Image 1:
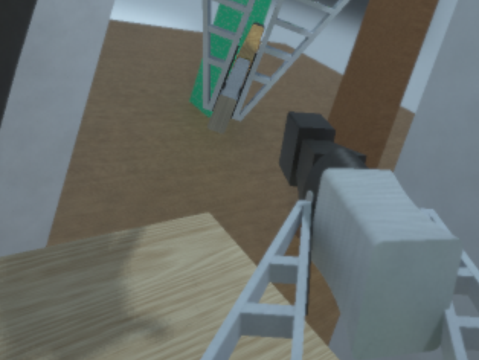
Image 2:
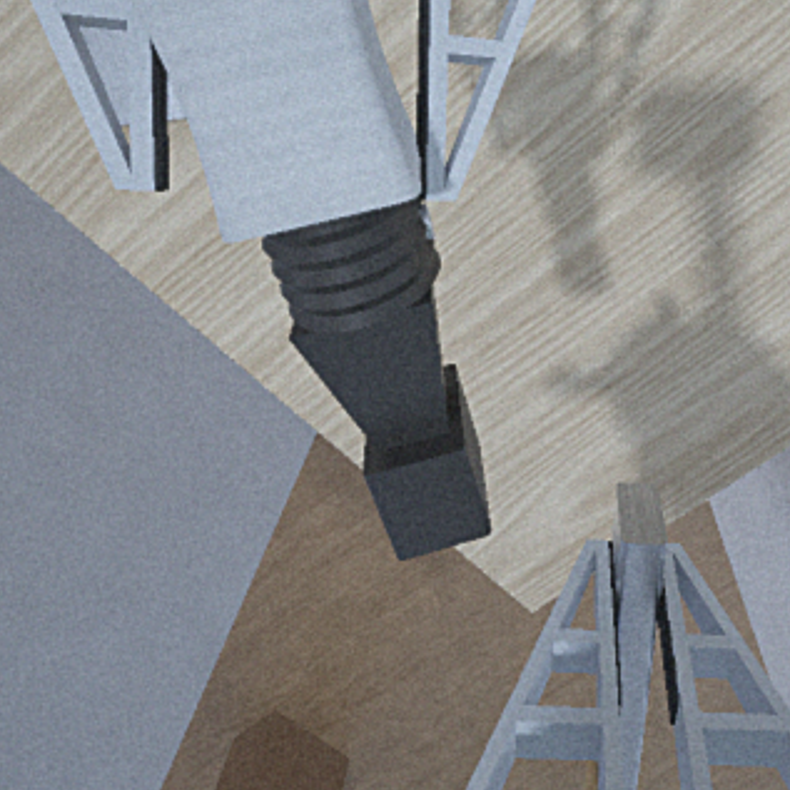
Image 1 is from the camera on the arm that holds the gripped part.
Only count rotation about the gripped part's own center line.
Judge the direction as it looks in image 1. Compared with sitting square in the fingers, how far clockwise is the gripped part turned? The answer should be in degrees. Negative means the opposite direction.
7
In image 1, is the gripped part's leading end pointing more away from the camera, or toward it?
Away
